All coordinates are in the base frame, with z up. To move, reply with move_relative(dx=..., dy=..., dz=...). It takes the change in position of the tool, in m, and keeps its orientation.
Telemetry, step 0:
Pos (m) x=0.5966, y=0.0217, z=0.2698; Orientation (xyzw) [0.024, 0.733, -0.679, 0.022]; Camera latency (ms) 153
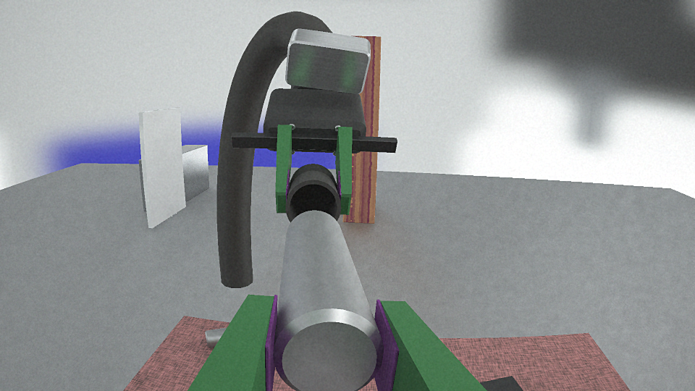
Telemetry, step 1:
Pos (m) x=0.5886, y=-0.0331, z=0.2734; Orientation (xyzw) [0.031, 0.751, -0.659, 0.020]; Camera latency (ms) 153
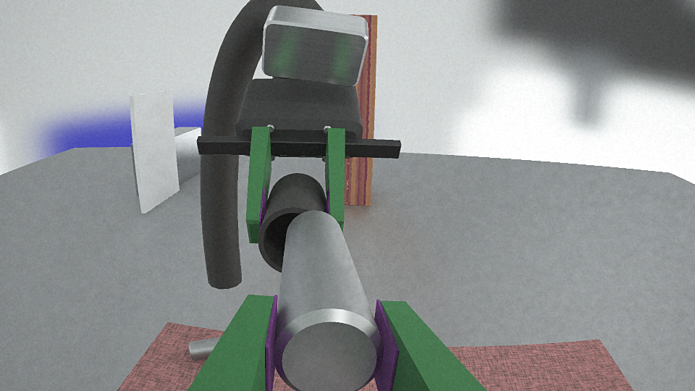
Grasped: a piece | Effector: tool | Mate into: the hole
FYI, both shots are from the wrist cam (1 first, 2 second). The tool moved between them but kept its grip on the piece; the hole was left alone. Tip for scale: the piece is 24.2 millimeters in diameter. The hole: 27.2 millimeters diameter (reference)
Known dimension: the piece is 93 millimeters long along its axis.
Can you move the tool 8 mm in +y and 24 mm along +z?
move_relative(dx=0.0000, dy=0.0080, dz=0.0240)
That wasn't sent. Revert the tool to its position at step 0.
move_relative(dx=0.0080, dy=0.0548, dz=-0.0036)
